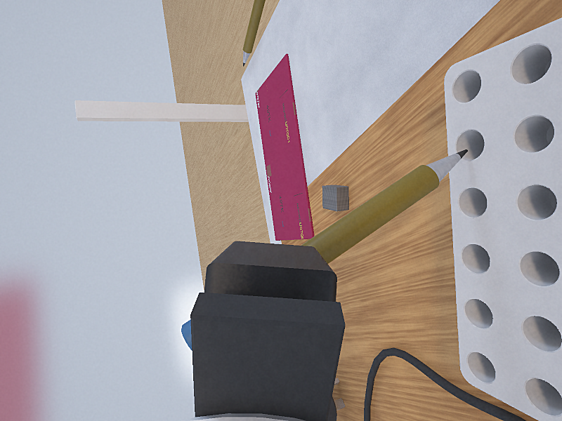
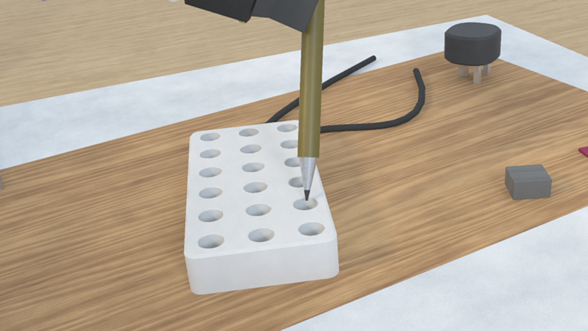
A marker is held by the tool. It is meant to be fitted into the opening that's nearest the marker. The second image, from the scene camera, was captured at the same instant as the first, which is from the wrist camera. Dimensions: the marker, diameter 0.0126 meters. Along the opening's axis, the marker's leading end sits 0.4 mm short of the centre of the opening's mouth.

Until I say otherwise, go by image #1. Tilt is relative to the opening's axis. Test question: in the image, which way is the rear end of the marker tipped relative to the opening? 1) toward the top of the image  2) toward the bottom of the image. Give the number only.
2
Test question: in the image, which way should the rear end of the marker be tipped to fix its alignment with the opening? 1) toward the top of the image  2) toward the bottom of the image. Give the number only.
1
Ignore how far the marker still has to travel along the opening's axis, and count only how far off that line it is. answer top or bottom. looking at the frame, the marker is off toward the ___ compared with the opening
bottom
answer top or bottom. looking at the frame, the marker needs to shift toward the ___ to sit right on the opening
top
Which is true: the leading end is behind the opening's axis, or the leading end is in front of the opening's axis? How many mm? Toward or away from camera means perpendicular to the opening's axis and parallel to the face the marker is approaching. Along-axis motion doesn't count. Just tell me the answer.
behind, 1 mm
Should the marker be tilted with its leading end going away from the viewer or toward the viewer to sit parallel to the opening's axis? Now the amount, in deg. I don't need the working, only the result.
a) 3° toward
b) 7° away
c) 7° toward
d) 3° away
b
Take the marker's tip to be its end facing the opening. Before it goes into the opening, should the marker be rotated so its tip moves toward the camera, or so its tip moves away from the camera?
It should be rotated so its tip moves away from the camera.
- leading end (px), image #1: (466, 150)
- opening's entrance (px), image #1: (469, 145)
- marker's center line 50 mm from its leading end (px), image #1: (385, 206)
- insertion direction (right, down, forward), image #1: [0.90, -0.11, 0.41]
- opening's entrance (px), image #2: (305, 203)
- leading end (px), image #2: (306, 200)
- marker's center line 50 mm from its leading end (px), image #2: (309, 112)
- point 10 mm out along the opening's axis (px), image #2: (304, 188)
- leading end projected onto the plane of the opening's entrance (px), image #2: (306, 201)
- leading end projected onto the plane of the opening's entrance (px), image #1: (467, 150)
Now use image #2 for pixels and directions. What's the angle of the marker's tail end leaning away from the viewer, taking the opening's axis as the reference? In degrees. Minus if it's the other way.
27
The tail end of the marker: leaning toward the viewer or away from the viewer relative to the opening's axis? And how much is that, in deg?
away, 27°
